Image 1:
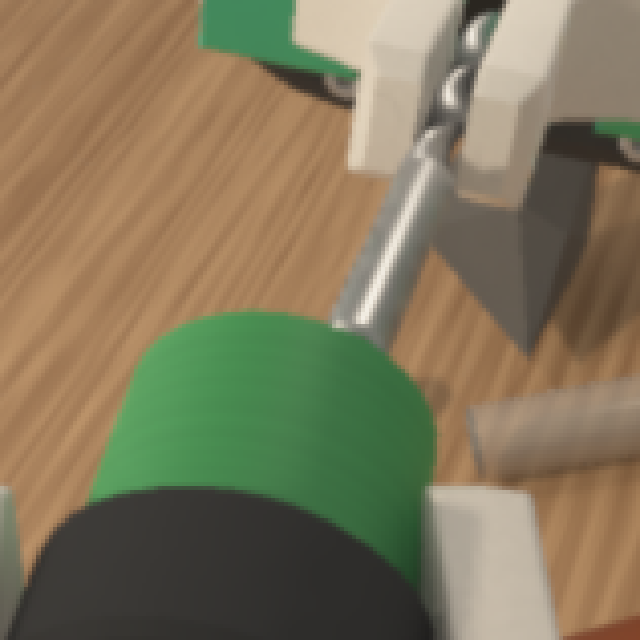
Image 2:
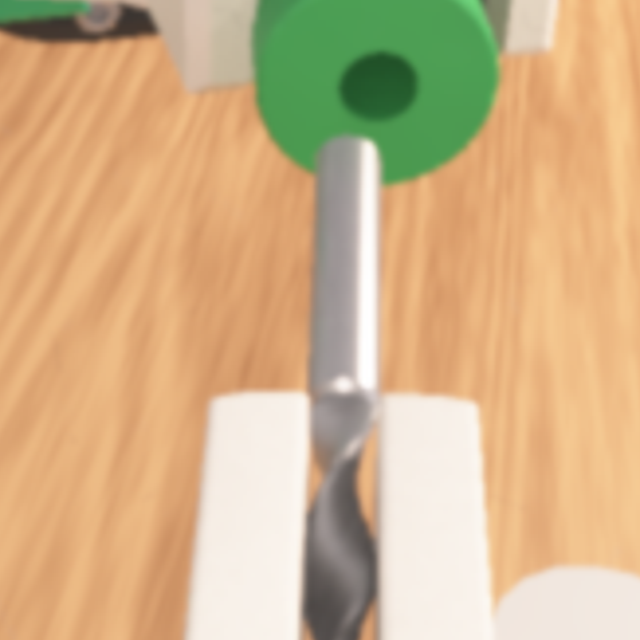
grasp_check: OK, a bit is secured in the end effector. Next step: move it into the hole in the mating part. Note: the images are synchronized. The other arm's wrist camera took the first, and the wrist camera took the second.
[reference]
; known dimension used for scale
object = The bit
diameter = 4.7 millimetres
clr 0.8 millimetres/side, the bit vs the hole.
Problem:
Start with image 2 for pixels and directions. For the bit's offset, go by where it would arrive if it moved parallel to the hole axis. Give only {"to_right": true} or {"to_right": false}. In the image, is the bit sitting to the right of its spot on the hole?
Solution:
{"to_right": false}
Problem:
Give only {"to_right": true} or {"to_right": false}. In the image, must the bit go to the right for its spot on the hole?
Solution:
{"to_right": true}
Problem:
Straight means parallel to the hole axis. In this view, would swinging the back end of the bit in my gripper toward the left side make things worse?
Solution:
Yes
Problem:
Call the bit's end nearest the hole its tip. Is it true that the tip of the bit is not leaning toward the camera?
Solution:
No
